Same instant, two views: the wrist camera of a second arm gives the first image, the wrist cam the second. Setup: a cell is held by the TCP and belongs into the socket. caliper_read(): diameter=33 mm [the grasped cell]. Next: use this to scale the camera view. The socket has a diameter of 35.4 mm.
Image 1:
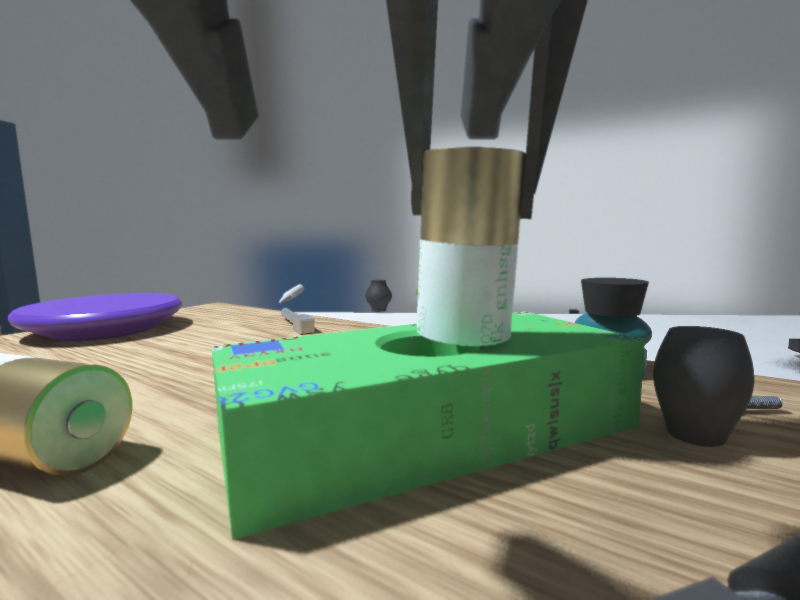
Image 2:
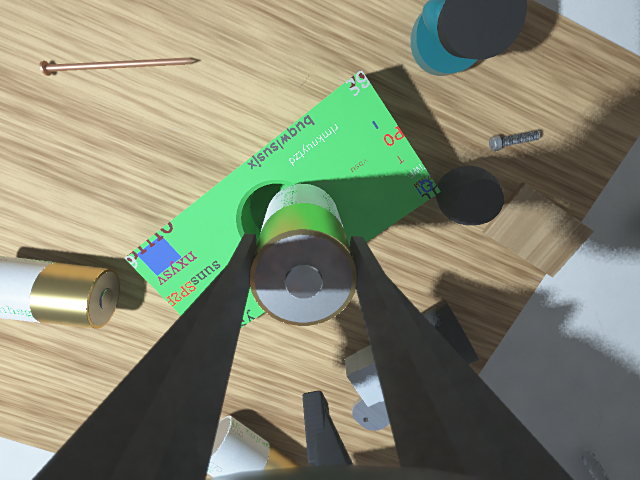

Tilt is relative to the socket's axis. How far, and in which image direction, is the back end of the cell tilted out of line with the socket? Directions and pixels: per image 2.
3.7° to the right
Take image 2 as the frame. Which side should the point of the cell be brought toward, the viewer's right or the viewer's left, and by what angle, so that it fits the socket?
The viewer's right, 3.7°
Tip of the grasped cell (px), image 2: (302, 219)
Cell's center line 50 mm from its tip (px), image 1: (471, 187)
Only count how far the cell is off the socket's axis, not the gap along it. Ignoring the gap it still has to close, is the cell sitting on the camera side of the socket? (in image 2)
Yes
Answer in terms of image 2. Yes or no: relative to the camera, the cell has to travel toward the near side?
No
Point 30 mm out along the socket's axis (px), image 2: (269, 242)
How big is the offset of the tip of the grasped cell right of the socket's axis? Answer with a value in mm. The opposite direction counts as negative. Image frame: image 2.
10
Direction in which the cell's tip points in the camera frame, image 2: [-0.05, -0.36, 0.93]
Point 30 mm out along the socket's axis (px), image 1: (429, 257)
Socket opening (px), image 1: (429, 341)
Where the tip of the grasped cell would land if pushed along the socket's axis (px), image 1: (463, 341)
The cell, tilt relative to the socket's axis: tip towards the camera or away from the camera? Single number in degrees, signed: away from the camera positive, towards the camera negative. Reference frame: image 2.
-1.6
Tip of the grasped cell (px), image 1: (463, 332)
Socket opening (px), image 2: (278, 221)
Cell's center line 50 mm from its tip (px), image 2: (303, 265)
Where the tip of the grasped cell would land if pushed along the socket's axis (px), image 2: (302, 217)
